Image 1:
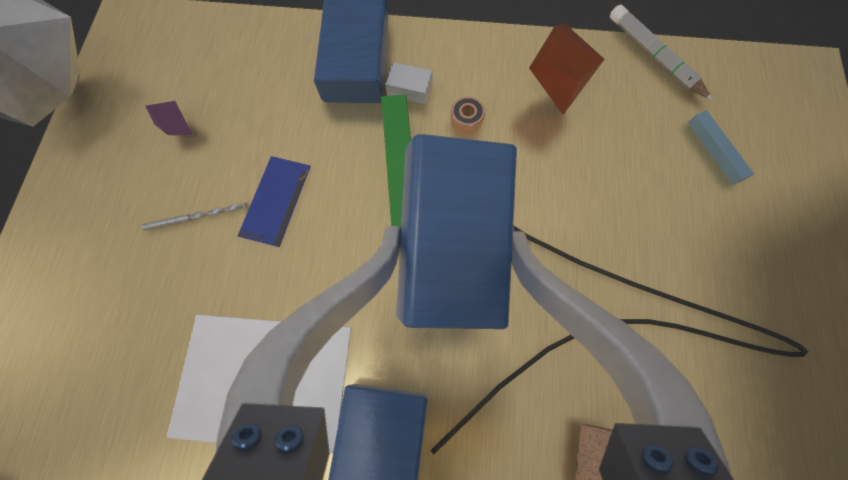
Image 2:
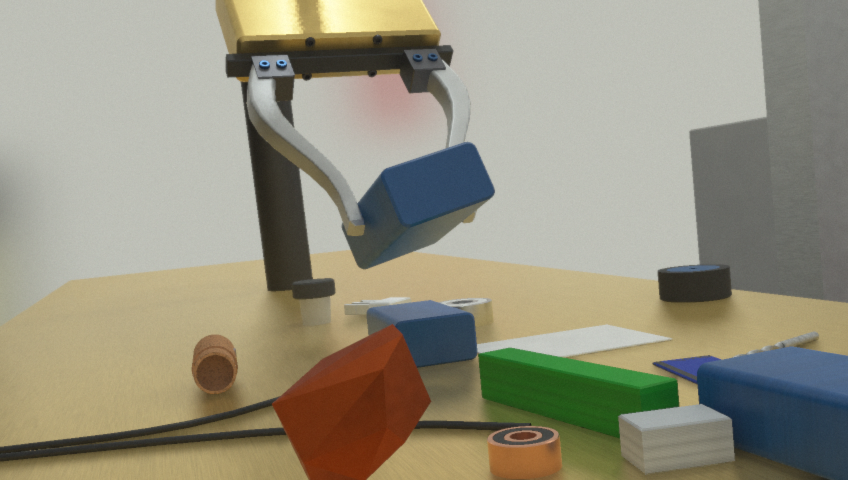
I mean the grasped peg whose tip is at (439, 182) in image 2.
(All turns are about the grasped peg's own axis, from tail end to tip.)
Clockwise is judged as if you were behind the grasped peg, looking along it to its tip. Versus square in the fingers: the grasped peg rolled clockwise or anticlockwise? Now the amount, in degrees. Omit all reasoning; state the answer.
Clockwise, 13°
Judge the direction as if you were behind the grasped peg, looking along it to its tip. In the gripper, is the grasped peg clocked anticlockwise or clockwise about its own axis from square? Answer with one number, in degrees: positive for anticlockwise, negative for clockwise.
-13
